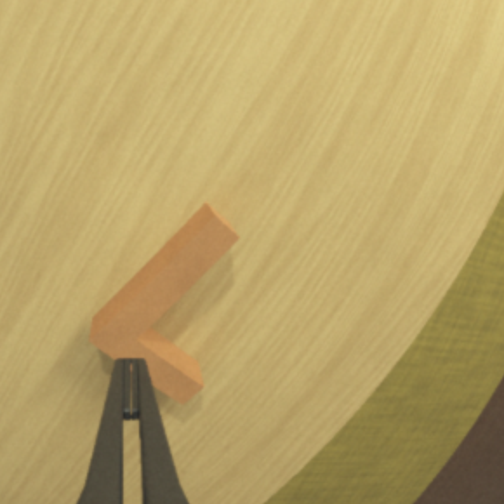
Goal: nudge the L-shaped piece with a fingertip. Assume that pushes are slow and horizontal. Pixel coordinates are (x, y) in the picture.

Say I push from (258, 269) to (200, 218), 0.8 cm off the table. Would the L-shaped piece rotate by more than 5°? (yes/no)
yes
